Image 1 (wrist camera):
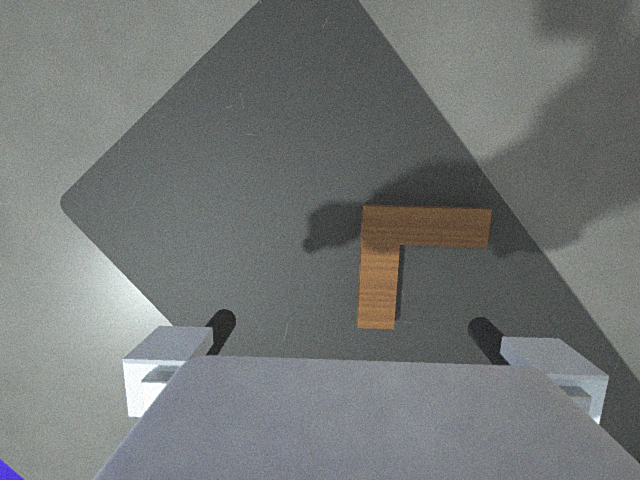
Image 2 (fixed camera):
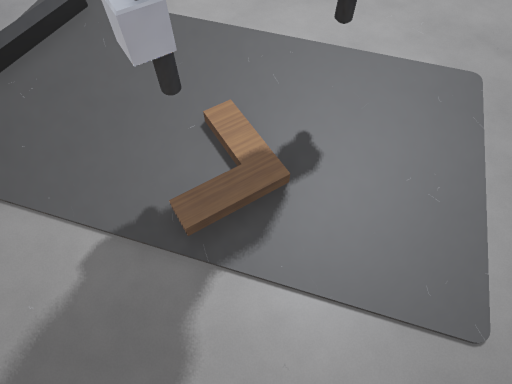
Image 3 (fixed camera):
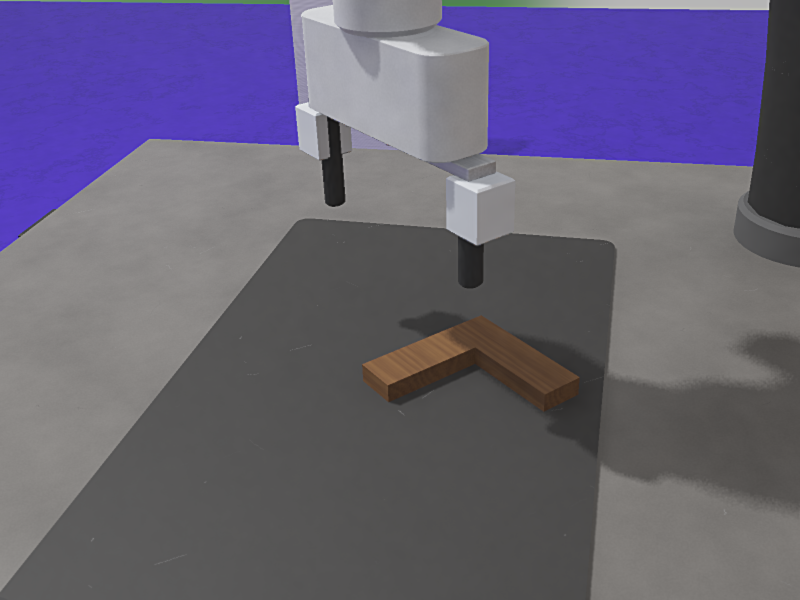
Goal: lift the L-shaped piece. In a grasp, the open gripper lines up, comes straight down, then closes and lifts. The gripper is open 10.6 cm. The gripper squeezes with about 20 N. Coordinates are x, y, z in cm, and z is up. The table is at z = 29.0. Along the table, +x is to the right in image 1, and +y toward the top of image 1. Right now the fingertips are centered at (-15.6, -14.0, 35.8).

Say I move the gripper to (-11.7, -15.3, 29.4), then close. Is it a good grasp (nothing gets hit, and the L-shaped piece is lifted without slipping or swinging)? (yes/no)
yes
